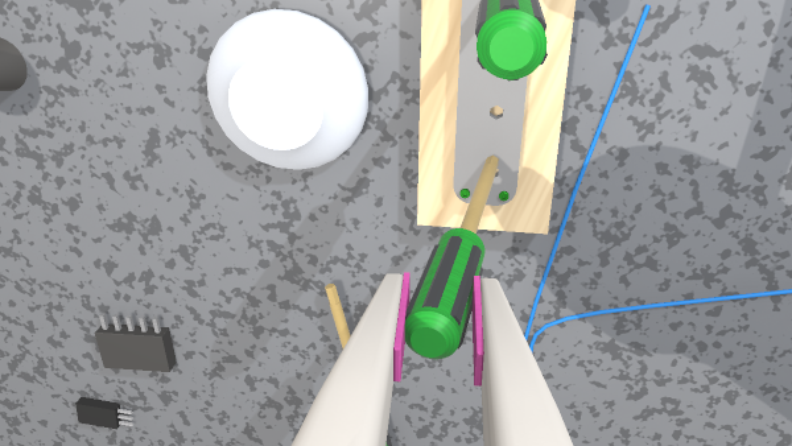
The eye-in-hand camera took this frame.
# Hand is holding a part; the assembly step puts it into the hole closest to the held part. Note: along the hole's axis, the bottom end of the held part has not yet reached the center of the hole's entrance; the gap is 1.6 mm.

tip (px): (492, 161)
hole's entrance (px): (492, 172)
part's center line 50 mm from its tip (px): (474, 211)
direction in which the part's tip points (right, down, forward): [0.24, -0.41, 0.88]
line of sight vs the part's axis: 23°
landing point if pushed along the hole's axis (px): (492, 159)
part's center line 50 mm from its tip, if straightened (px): (491, 213)
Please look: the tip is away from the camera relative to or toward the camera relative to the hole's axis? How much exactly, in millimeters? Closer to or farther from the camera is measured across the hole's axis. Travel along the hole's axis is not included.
toward, 6 mm
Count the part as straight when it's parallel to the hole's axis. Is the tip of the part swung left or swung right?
It's swung right.
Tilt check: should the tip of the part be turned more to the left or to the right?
left
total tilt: 7°
